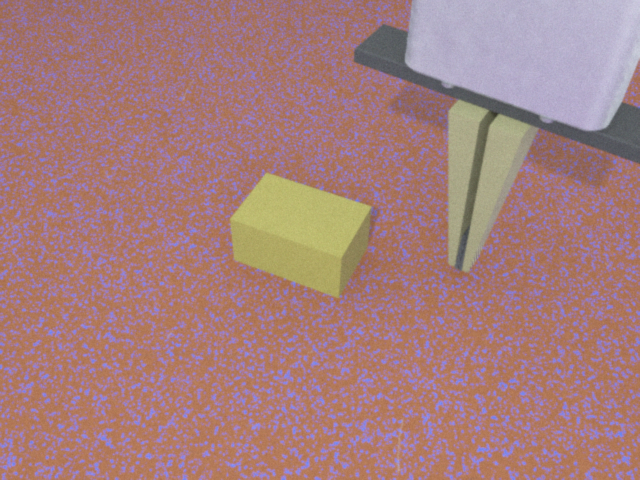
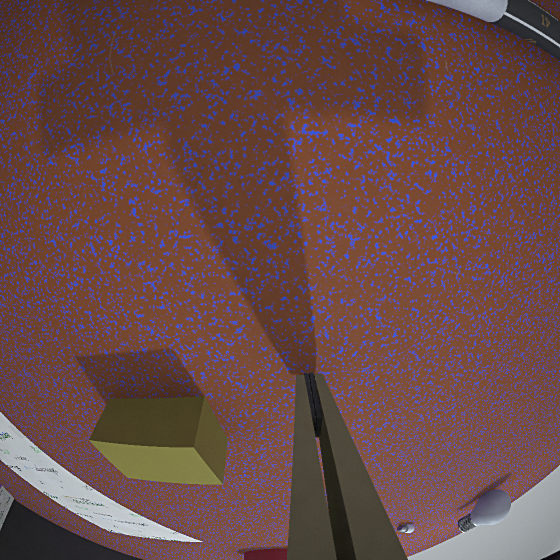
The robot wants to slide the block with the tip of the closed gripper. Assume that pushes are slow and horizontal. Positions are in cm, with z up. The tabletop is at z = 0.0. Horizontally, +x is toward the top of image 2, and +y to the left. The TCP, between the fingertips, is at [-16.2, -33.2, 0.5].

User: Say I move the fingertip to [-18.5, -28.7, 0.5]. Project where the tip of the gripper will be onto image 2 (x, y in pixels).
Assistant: [195, 418]

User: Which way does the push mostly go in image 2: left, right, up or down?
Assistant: left

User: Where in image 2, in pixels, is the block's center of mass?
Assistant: [161, 442]

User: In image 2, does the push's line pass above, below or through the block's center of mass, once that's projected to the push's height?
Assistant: Through it

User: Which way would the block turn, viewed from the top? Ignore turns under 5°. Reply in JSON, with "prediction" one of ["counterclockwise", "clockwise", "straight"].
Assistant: {"prediction": "straight"}
